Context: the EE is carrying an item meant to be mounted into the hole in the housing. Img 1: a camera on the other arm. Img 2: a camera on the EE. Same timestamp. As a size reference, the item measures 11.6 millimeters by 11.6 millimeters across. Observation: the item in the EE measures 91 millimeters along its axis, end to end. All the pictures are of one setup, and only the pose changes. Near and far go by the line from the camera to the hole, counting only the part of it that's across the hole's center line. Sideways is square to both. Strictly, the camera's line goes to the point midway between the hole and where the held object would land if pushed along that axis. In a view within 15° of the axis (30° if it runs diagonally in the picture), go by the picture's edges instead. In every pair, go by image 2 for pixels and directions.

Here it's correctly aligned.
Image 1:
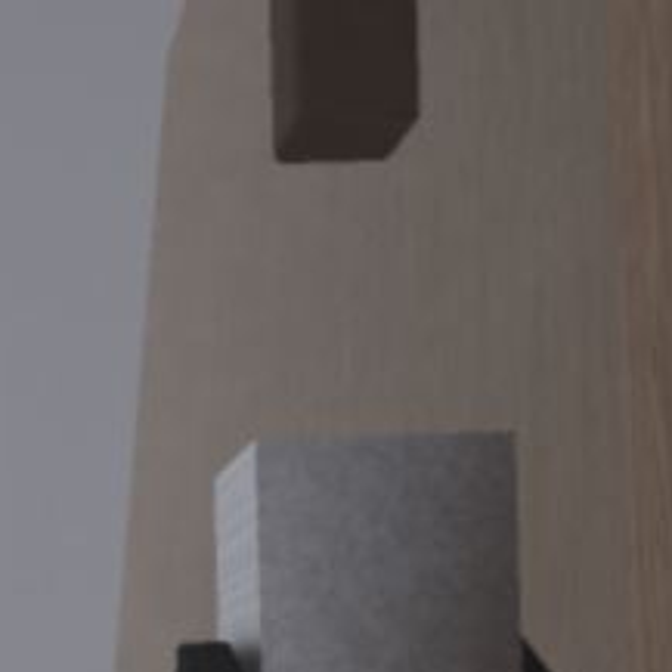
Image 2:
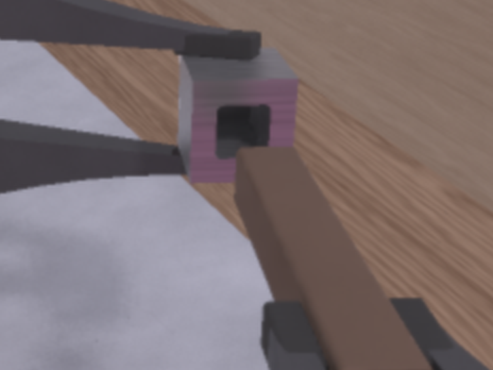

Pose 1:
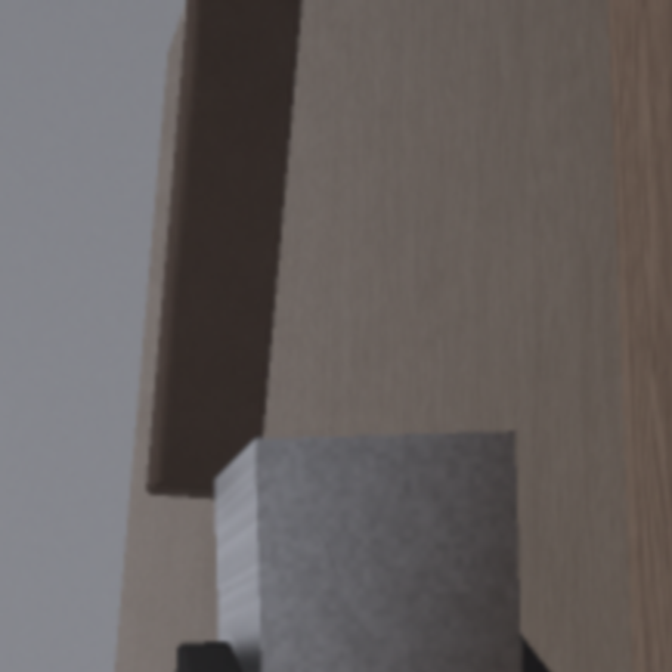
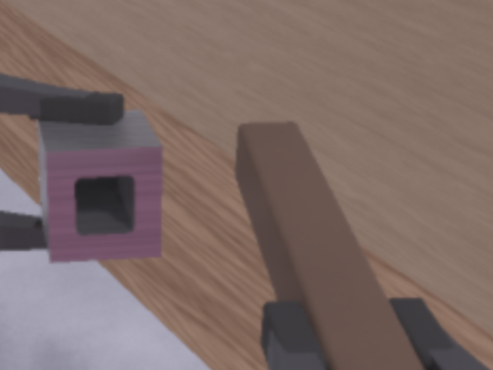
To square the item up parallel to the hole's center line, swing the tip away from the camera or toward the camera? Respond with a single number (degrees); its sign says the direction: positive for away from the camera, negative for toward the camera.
+3
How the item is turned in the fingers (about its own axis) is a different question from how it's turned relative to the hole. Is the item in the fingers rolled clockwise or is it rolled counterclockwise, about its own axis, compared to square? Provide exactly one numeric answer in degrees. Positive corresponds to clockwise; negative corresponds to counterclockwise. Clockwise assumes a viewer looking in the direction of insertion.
0
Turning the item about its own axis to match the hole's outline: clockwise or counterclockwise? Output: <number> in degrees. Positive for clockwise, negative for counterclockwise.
0
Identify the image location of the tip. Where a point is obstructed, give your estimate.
[265, 150]

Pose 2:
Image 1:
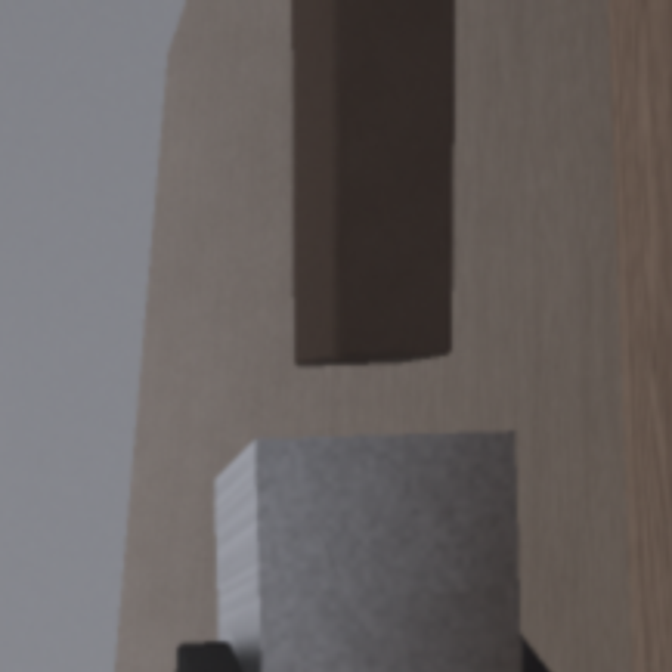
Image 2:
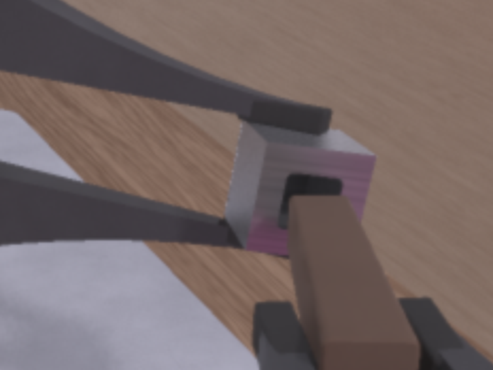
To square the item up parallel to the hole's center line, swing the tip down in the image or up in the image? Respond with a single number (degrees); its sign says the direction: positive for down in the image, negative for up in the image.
-2
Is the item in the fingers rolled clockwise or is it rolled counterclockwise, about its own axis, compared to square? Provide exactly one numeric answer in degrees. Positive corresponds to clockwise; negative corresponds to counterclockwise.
0
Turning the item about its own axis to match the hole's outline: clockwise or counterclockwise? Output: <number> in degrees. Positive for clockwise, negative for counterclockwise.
+9
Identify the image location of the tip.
[317, 223]

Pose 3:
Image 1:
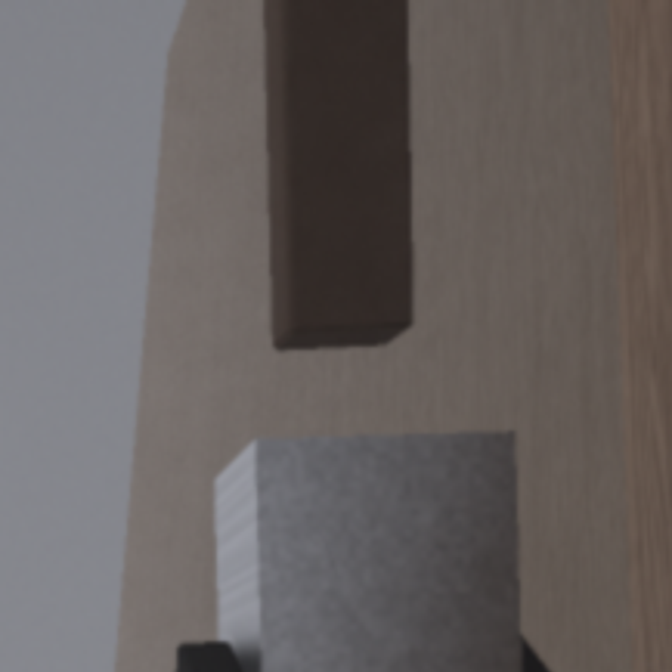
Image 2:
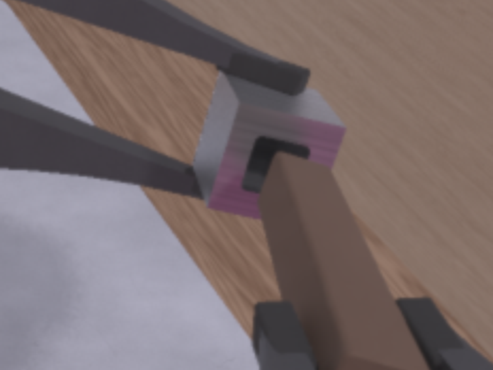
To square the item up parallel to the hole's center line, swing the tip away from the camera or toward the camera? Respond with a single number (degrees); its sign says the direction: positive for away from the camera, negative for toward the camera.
-4
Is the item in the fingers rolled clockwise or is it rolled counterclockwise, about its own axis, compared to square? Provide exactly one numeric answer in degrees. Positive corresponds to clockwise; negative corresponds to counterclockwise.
+17
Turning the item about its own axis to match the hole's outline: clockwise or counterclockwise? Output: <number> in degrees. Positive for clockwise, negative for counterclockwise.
-2
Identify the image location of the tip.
[293, 186]
